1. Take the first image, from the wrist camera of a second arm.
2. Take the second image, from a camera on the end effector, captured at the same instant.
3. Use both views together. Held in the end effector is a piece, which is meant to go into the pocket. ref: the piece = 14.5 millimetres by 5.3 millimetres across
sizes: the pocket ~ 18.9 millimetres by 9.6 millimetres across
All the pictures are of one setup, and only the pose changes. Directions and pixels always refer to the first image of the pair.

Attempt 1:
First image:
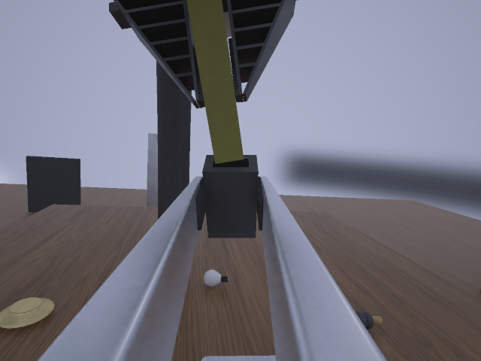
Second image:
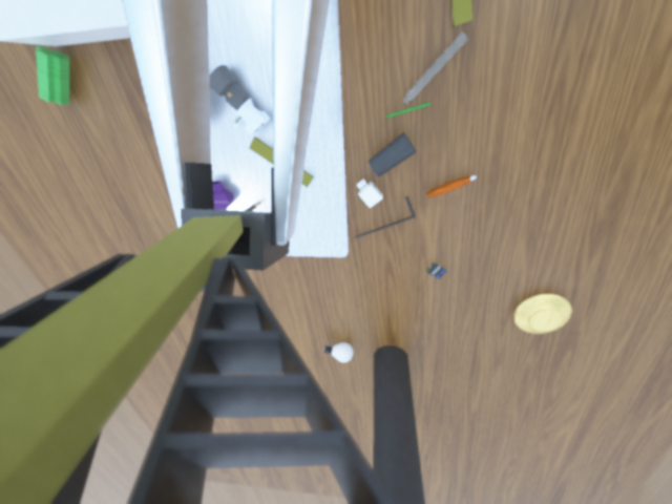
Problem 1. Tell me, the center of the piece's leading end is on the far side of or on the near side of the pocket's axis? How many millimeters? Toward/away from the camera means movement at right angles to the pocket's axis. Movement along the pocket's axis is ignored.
5.2 mm to the near side
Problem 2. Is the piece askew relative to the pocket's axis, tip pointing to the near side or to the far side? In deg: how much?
13.2° to the near side
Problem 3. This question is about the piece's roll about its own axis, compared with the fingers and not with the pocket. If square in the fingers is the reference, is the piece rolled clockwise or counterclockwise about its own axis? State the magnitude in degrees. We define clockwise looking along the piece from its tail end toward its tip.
5.5° counterclockwise
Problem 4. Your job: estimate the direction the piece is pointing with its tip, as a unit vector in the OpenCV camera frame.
[0.14, 0.94, 0.32]

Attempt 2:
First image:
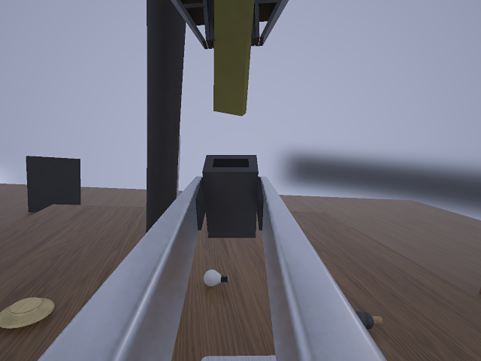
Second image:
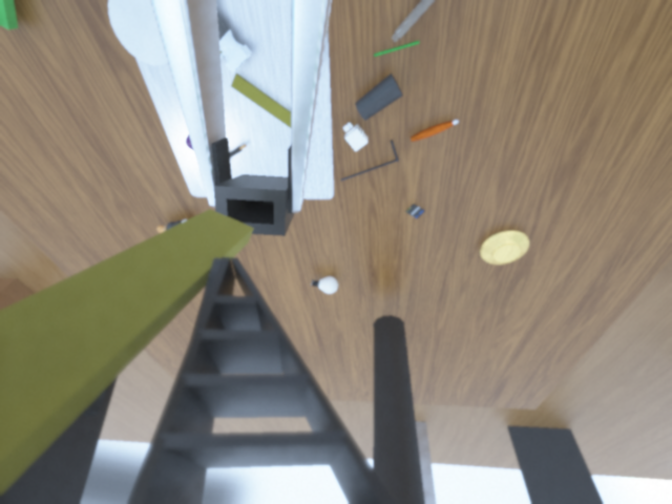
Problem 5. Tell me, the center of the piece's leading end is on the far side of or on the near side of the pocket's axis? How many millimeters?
1.7 mm to the near side
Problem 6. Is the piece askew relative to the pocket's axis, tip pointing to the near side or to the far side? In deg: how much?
0.4° to the far side
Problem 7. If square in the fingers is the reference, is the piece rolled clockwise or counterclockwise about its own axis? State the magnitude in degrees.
20.6° clockwise
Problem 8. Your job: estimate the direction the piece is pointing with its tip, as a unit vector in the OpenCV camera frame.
[-0.06, 0.85, 0.53]
